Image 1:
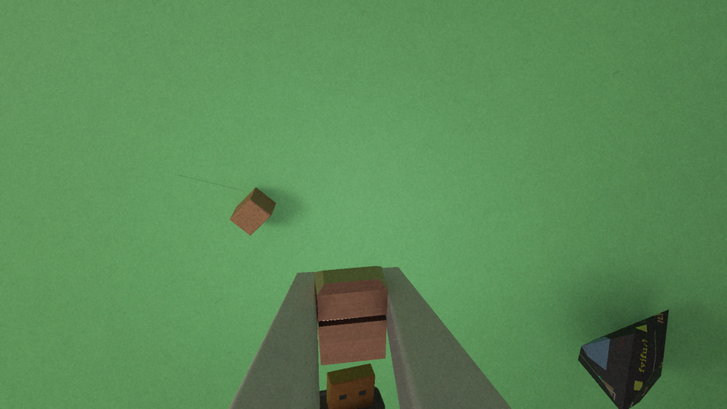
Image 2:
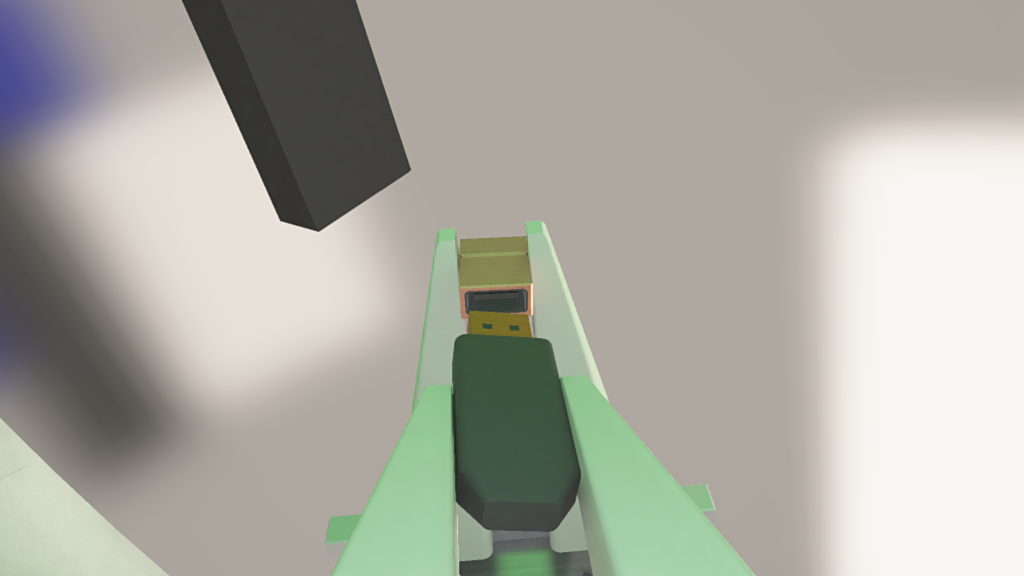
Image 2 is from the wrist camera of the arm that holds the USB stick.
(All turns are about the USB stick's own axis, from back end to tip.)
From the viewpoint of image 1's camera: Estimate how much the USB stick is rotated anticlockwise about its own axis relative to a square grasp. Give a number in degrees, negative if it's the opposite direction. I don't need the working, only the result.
8.7
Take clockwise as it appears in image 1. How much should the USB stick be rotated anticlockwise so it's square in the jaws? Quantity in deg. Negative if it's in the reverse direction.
-8.7
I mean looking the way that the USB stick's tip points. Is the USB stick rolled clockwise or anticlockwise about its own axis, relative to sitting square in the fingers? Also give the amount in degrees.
Clockwise, 8.7°
